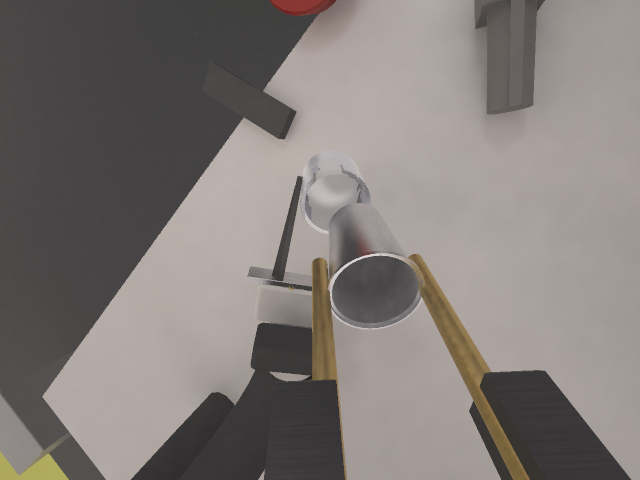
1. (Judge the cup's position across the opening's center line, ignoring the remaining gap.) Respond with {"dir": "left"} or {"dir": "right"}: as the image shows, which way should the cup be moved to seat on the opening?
{"dir": "left"}
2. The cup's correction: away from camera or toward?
Toward the camera.
